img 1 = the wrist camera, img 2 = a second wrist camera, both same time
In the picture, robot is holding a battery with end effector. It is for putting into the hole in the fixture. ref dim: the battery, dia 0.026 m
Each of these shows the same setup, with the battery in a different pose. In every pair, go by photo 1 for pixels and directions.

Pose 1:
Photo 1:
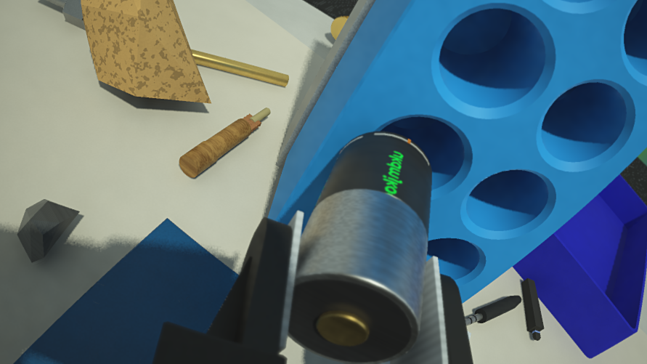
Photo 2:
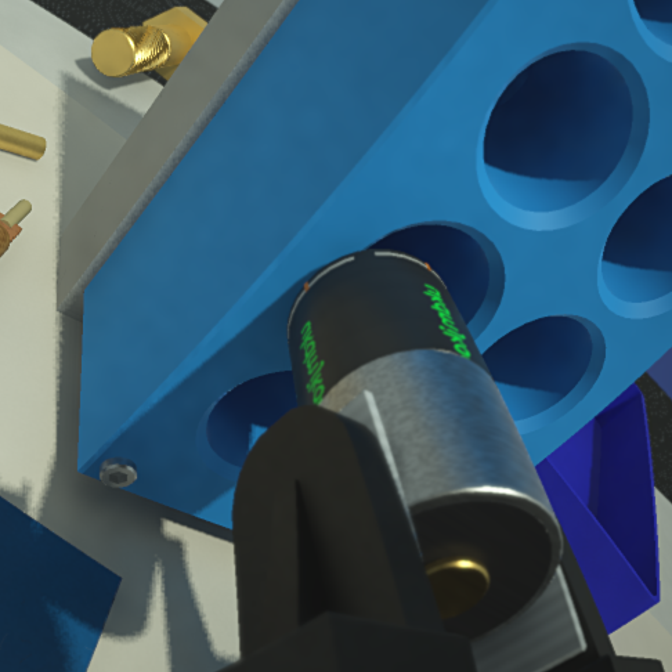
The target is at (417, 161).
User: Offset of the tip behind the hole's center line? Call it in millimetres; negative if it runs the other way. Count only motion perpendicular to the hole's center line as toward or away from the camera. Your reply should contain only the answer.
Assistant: 0.9
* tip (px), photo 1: (383, 174)

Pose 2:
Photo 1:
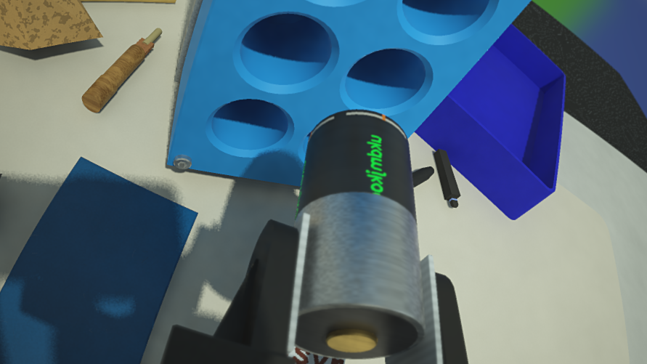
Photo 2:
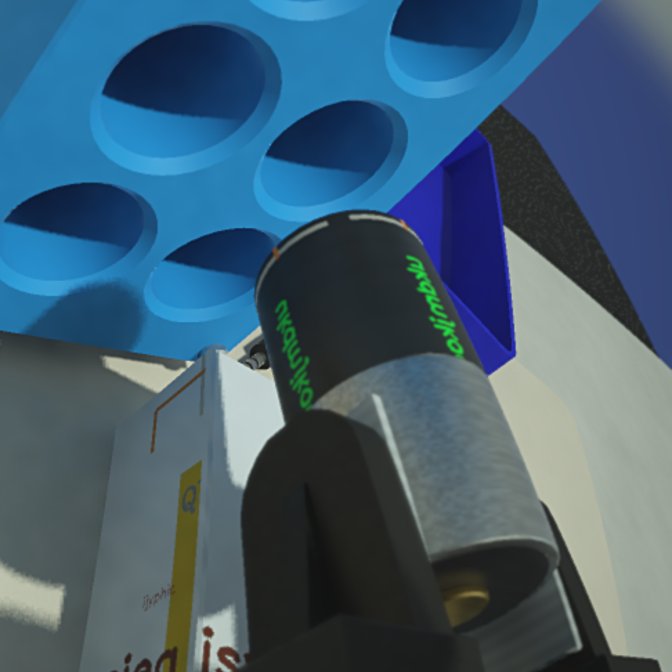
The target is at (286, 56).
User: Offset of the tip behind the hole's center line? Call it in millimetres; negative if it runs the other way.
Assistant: 9.2
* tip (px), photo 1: (358, 149)

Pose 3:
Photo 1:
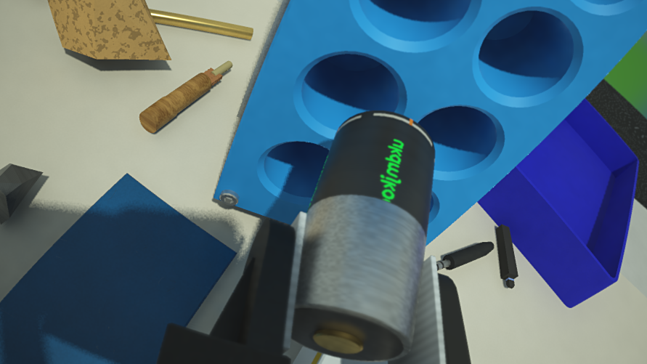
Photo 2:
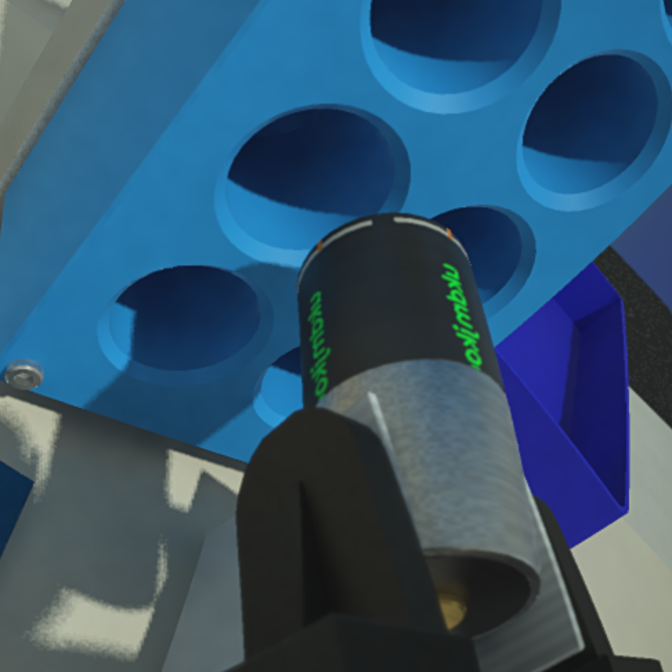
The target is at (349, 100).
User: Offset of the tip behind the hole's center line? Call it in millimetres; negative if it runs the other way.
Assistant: 5.7
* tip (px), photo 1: (384, 150)
